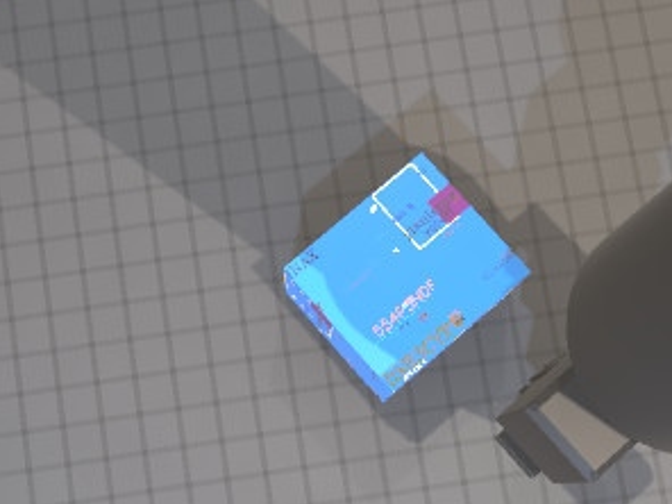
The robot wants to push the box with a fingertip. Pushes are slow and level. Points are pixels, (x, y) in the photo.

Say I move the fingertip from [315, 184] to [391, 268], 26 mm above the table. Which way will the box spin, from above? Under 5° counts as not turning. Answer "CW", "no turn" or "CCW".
no turn
